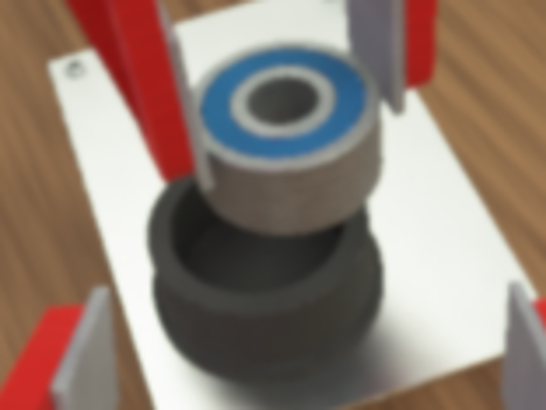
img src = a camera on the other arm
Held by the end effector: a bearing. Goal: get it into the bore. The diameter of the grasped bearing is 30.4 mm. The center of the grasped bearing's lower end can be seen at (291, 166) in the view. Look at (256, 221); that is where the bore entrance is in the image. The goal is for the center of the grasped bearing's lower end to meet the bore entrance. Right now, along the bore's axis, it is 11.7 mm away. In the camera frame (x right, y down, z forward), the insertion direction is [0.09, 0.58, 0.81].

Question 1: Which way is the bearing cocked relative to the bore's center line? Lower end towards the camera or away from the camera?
towards
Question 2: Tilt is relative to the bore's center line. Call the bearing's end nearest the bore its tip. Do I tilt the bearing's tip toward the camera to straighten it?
No.
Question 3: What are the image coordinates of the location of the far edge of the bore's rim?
(247, 157)
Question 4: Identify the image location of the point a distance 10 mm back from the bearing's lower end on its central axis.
(285, 120)
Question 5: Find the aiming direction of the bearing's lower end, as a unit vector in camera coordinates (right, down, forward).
[0.09, 0.63, 0.77]
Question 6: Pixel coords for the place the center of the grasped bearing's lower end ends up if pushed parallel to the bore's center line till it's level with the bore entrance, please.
(298, 211)
